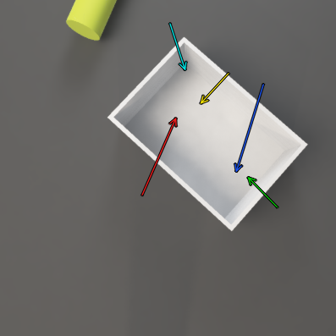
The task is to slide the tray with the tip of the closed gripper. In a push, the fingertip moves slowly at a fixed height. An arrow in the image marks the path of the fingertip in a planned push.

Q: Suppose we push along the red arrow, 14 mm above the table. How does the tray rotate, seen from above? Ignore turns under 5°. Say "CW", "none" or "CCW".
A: CW

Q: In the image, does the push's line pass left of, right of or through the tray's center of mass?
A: Left of it

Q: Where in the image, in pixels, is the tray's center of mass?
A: [204, 136]

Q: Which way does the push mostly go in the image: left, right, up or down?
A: up

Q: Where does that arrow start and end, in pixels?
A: From [142, 195] to [175, 118]
